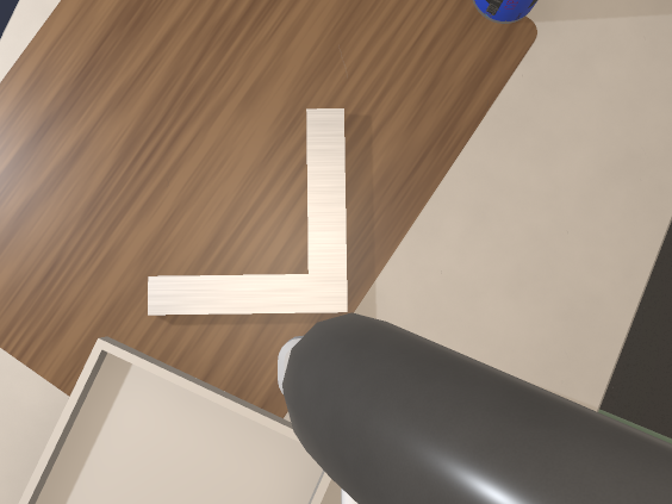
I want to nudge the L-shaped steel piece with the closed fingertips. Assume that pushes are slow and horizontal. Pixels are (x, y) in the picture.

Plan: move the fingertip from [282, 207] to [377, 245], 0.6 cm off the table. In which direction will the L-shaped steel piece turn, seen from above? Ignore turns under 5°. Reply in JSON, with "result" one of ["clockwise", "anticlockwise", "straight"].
{"result": "clockwise"}
